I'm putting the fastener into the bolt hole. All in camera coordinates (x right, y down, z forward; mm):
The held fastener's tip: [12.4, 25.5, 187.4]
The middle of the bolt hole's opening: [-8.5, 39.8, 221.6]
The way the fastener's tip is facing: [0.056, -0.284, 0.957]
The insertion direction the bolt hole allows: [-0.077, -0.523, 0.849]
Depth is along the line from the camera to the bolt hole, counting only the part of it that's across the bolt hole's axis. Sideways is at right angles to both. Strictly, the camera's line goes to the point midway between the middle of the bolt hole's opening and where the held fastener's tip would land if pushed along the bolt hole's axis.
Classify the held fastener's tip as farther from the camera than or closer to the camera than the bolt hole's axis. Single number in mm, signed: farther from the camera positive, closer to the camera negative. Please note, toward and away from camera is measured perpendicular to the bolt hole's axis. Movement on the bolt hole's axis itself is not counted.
-28.0
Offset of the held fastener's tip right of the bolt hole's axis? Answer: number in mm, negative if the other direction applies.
22.2
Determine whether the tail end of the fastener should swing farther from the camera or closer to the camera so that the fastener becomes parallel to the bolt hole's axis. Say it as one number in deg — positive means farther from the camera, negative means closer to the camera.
15.9
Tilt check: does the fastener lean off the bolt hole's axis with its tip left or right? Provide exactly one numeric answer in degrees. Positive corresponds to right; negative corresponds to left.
5.9
